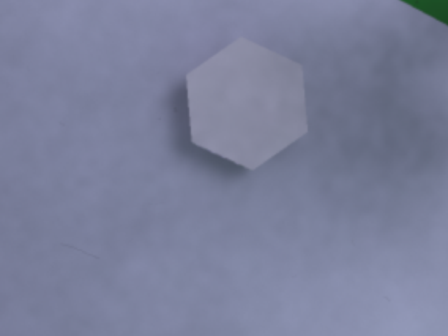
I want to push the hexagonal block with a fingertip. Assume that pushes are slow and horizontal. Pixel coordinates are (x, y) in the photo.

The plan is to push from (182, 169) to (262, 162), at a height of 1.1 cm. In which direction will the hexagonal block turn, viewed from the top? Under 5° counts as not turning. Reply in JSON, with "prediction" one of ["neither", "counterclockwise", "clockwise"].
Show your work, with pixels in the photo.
In the photo, it goes mostly right.
The center of mass is at (246, 105).
The push's line passes below the center of mass.
Pushing right, below the center of mass, turns it counterclockwise.
Answer: {"prediction": "counterclockwise"}
